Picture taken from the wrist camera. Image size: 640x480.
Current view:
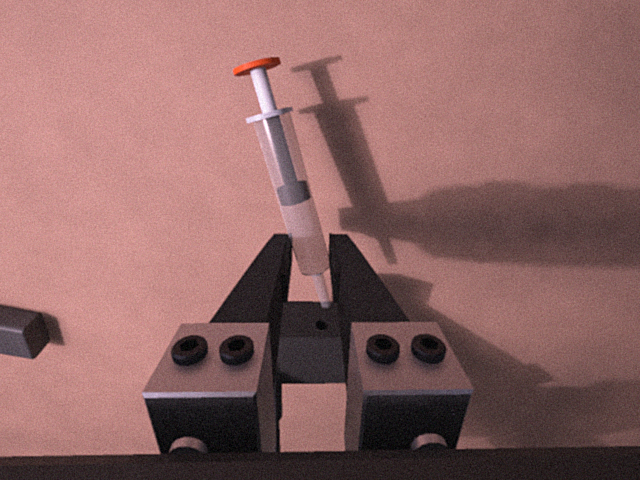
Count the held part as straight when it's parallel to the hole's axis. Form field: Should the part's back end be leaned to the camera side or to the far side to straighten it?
The back end should be leaned 13° to the camera side.
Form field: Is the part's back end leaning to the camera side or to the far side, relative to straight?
The back end leans 13° to the far side.
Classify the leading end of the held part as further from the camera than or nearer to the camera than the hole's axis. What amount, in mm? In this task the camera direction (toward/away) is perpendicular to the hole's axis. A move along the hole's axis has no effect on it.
Further, 3 mm
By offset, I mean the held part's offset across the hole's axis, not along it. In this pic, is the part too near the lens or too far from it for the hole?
Too far
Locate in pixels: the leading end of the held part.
(326, 304)
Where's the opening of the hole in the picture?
(322, 324)
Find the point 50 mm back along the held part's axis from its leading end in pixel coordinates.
(295, 197)
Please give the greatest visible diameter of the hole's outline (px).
14 px
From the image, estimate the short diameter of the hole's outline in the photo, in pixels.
11 px
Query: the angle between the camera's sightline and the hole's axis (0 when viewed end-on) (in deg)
39°
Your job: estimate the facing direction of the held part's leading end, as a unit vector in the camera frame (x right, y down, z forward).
[0.25, 0.89, 0.37]
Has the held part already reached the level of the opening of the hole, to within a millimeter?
No
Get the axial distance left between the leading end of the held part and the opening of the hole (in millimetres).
10 mm
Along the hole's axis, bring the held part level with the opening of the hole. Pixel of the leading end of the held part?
(325, 320)
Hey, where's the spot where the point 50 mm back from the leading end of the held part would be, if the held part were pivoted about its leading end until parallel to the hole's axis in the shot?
(332, 205)
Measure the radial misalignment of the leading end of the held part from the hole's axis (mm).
3 mm
